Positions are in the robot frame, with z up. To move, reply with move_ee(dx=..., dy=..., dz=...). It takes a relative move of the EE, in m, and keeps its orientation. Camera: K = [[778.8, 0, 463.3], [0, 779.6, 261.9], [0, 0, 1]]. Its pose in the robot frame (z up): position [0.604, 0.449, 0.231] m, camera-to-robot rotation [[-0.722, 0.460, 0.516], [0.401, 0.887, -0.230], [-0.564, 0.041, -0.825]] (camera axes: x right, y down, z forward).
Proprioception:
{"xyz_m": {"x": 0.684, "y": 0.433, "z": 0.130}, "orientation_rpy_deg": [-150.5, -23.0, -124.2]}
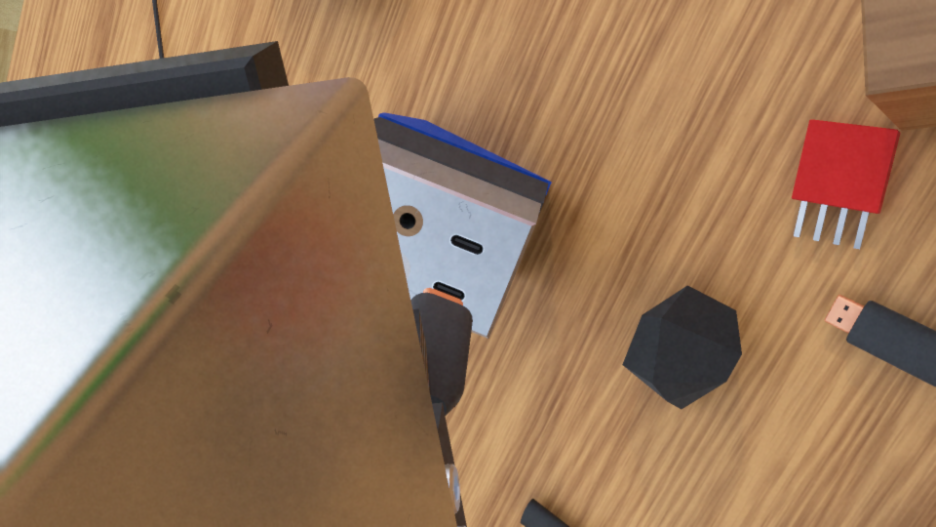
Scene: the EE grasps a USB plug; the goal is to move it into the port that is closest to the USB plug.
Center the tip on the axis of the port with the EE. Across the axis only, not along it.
move_ee(dx=0.002, dy=-0.001, dz=0.001)
